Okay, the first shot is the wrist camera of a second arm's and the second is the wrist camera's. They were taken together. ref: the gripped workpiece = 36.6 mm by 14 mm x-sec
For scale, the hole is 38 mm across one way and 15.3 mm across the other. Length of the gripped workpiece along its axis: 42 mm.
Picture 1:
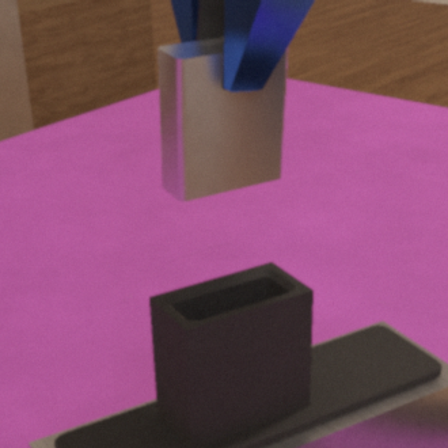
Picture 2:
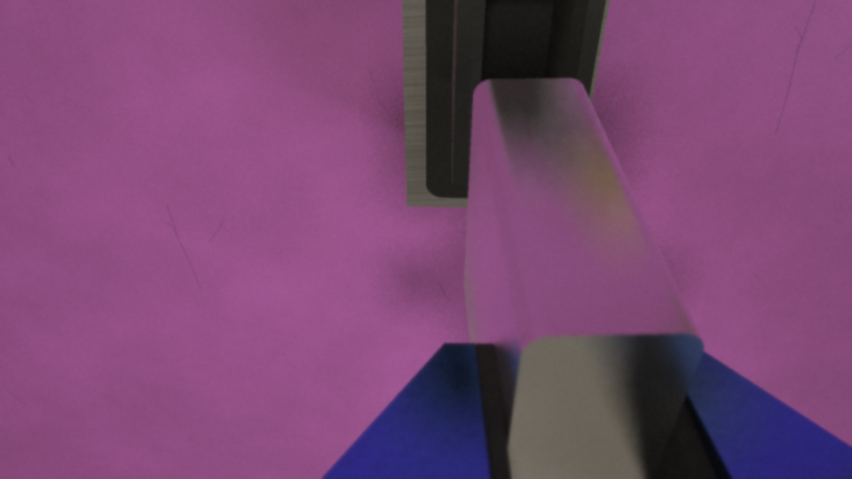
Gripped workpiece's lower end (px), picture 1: [222, 181]
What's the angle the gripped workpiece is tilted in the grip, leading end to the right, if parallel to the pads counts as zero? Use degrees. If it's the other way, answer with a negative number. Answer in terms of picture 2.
-2
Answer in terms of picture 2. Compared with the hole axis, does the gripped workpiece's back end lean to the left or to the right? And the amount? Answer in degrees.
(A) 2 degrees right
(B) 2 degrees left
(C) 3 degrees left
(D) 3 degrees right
D
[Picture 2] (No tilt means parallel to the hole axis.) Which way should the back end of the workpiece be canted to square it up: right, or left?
It should be canted left.
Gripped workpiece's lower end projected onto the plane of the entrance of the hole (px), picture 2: [502, 78]
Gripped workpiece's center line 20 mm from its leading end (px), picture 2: [541, 300]
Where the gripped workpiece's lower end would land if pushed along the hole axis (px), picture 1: [225, 289]
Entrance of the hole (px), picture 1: [231, 293]
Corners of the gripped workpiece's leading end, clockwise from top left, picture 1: [159, 185], [260, 162], [284, 178], [180, 202]
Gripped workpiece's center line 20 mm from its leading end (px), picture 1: [223, 119]
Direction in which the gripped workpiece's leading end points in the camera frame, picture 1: [-0.01, 0.84, 0.54]
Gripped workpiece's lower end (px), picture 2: [517, 199]
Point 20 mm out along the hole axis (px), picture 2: [533, 134]
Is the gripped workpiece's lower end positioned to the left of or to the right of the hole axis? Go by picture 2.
Left
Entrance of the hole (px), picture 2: [523, 78]
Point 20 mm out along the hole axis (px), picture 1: [230, 237]
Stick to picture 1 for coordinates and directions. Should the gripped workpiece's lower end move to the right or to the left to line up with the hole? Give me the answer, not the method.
Right
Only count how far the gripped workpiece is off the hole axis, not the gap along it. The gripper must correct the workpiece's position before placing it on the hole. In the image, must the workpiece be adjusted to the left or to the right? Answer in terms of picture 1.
To the right
